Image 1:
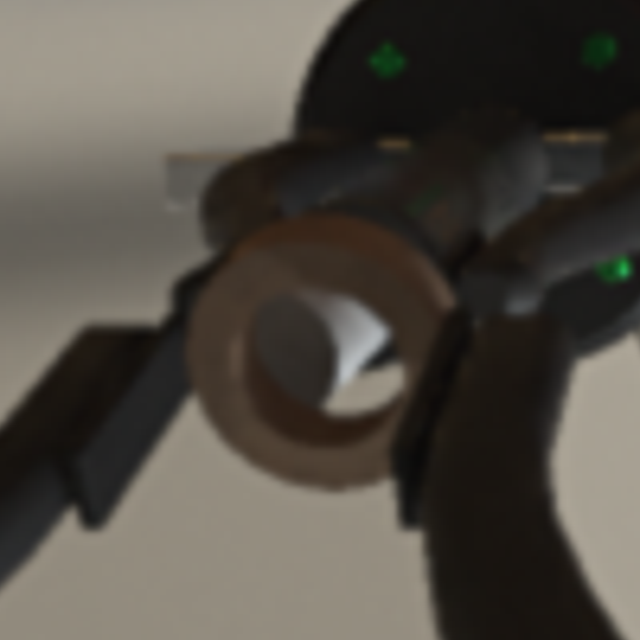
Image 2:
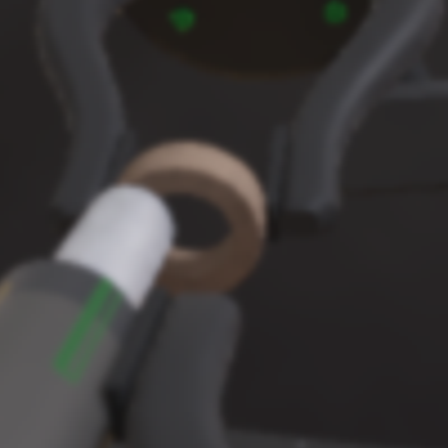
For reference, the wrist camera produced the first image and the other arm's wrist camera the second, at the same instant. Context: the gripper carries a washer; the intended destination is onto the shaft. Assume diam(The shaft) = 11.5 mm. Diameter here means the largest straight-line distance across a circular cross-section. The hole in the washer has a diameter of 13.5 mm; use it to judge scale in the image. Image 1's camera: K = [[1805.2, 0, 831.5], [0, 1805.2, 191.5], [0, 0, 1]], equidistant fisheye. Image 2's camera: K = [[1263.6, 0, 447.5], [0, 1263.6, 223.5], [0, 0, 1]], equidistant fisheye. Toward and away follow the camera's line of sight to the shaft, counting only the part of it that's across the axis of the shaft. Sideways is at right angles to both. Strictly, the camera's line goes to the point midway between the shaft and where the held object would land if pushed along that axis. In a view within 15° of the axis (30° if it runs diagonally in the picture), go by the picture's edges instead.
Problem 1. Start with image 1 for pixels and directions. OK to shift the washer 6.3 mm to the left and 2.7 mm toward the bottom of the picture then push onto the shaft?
No. Swing the washer's back end 12.1° toward the top of the picture, pivoting on its leading end. Then make that move, and guide it straight on.
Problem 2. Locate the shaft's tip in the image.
(272, 359)
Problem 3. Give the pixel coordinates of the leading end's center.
(335, 337)
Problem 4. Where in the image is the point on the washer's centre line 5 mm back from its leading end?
(320, 363)
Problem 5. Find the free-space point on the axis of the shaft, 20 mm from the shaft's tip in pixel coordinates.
(204, 421)
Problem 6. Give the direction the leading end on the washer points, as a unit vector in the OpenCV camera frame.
[-0.02, -0.34, 0.94]
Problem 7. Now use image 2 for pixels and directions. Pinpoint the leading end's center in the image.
(183, 235)
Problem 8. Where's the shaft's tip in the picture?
(129, 228)
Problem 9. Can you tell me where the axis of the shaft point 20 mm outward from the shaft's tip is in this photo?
(158, 180)
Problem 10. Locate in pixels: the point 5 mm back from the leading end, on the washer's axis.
(188, 215)
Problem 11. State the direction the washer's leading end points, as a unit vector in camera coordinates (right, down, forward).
[0.06, 0.53, -0.84]
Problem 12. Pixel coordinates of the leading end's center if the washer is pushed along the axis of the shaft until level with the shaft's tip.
(178, 246)
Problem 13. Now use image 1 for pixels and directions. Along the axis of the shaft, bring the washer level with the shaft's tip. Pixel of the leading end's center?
(345, 327)
